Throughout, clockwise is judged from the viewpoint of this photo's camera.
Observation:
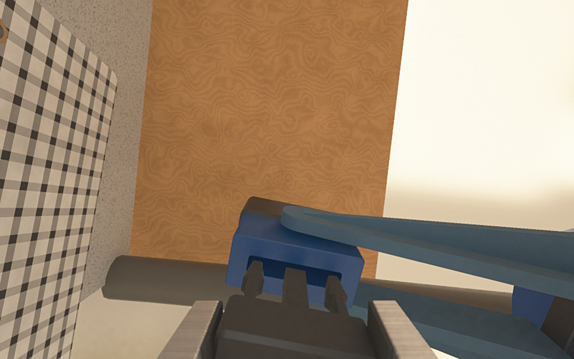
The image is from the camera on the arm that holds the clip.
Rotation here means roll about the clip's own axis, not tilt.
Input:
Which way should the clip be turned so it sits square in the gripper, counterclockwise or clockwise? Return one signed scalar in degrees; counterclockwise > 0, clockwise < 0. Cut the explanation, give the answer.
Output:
12
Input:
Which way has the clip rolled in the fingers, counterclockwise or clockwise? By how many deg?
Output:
12 degrees clockwise
